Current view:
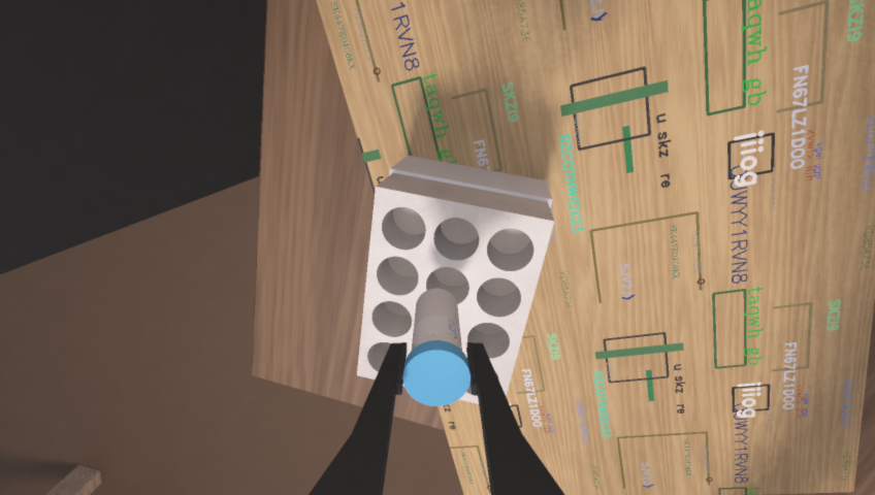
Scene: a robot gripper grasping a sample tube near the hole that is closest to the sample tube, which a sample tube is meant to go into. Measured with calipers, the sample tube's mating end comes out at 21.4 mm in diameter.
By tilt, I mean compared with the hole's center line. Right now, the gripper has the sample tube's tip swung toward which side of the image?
Left
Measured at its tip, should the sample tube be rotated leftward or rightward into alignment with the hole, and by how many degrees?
Rightward, 8°
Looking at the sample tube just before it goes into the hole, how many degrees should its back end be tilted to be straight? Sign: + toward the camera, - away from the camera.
-4°
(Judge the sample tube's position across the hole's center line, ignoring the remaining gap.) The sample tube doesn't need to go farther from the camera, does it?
Yes, it does.
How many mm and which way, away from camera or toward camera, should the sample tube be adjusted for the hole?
1.9 mm away from the camera.
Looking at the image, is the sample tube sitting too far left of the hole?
Yes
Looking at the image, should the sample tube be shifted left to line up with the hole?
No
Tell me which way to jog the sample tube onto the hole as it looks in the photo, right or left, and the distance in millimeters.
Right, 2.5 millimeters
